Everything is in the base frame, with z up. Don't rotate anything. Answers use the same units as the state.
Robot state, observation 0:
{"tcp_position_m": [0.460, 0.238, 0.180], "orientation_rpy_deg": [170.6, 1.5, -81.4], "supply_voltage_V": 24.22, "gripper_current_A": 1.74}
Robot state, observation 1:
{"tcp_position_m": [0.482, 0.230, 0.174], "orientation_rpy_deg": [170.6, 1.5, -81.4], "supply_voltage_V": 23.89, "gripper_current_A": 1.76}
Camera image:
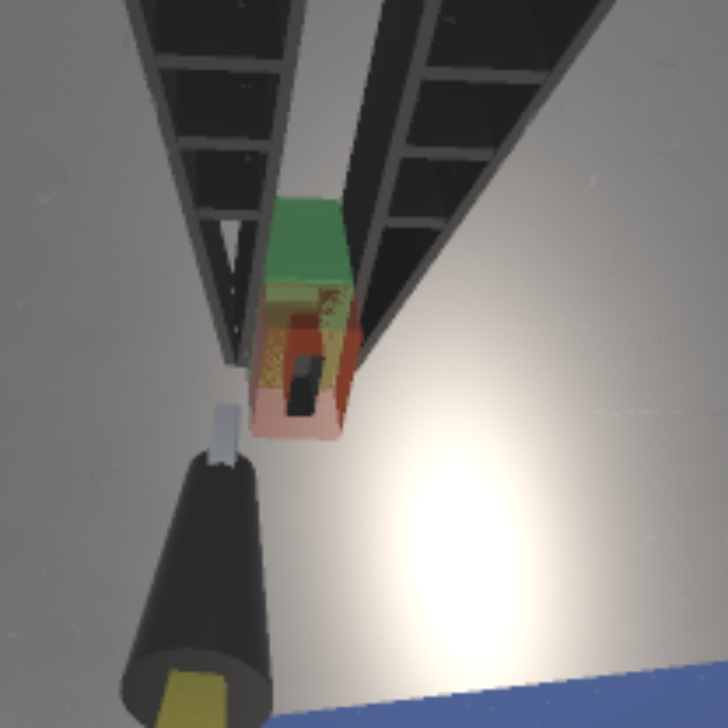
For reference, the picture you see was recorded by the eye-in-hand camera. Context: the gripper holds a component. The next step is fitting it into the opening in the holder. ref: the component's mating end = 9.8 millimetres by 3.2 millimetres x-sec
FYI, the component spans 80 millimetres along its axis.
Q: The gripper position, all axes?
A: [0.482, 0.230, 0.174]
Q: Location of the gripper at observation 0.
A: [0.460, 0.238, 0.180]
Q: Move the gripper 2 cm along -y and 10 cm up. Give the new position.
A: [0.482, 0.210, 0.274]
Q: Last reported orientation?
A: [170.6, 1.5, -81.4]
